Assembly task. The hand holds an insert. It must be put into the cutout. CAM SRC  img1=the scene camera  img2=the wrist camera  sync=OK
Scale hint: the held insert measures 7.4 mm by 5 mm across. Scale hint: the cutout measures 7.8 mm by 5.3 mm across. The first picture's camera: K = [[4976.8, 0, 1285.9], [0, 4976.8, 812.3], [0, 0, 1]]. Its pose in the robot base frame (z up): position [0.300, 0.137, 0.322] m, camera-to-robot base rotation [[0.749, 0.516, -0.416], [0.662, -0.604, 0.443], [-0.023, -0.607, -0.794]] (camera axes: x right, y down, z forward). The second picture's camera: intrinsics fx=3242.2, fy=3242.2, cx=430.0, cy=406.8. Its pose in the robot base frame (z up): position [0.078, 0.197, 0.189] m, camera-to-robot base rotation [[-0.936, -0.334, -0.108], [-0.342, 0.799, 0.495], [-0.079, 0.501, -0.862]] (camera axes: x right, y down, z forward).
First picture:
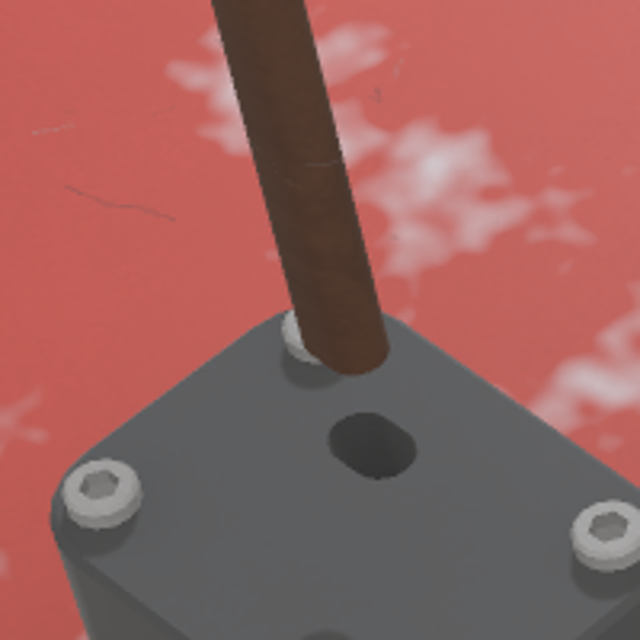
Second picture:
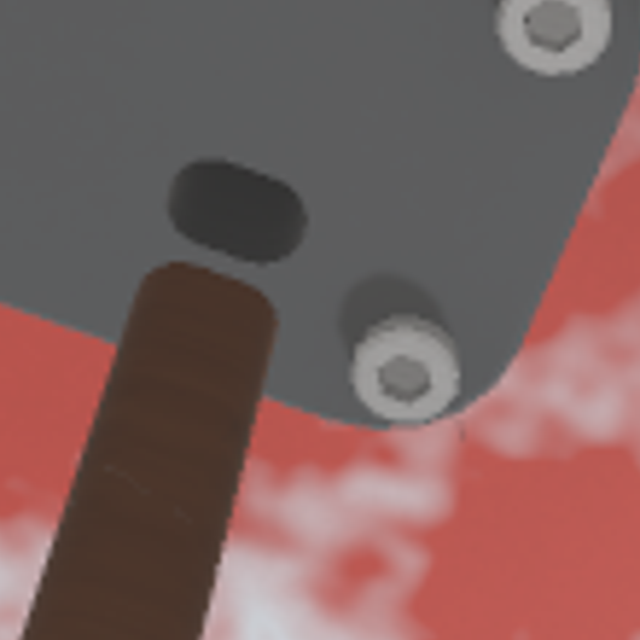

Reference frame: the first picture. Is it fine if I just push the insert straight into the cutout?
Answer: Yes. It's lined up and straight, so guide it straight in.

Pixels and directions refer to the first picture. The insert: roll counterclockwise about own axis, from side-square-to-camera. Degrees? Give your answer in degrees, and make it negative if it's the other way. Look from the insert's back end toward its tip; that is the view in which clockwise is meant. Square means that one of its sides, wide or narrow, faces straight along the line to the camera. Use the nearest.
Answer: +32

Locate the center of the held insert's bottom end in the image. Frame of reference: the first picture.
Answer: (345, 343)

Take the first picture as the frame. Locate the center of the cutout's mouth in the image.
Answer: (372, 445)

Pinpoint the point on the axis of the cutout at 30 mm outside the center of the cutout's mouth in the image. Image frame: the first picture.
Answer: (302, 170)

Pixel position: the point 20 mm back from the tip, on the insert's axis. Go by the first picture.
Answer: (297, 155)

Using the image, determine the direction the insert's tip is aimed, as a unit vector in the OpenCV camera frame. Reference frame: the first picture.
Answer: [0.02, 0.61, 0.80]

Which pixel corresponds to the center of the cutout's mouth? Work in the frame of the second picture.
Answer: (236, 211)

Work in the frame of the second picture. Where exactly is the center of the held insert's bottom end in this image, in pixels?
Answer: (206, 314)

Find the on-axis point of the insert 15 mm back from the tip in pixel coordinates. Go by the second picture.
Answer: (161, 467)

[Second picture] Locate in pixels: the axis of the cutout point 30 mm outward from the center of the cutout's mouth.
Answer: (150, 507)

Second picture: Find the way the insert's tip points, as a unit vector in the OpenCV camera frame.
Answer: [0.08, -0.50, 0.86]

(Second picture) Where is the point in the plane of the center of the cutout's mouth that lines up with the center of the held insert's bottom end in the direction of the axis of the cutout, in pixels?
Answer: (236, 210)

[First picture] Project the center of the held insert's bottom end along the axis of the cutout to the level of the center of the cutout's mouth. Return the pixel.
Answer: (371, 446)
